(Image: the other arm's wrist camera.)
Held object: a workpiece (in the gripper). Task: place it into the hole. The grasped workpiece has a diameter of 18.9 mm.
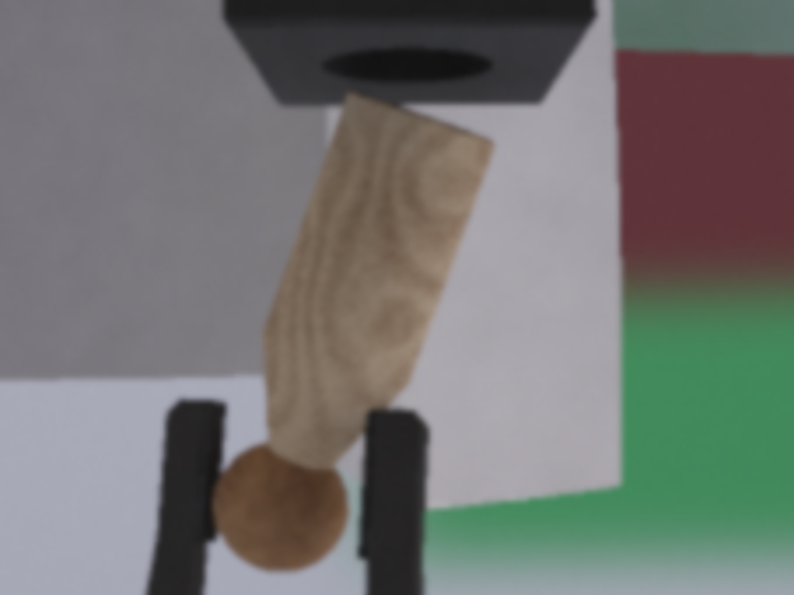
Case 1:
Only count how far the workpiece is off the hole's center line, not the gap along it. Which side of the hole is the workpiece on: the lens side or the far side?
the far side
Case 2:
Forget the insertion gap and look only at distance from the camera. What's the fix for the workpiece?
Move it toward the camera.
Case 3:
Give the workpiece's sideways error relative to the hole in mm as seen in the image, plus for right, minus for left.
+1.8 mm
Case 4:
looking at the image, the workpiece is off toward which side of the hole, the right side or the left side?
the right side
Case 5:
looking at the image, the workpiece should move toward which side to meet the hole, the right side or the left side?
the left side
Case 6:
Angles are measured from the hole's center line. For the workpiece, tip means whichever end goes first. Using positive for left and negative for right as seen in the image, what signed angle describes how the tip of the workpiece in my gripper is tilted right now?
-20°
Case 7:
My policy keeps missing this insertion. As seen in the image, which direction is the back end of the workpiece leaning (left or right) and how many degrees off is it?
Left, 20 degrees
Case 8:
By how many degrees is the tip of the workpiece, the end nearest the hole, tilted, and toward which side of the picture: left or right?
20° to the right
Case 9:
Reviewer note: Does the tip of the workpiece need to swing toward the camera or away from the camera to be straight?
The tip needs to swing 8° away from the camera.
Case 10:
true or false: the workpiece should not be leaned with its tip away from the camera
false
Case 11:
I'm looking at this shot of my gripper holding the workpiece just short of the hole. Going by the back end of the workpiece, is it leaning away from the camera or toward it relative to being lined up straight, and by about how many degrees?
Away from the camera, 8°
